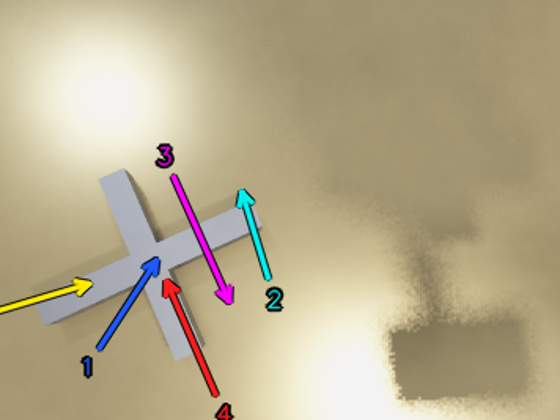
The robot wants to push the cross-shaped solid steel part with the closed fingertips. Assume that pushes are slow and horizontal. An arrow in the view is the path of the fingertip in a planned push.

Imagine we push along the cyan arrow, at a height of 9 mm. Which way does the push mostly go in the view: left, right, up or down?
up

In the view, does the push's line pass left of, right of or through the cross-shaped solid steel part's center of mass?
Right of it

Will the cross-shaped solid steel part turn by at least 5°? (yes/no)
yes
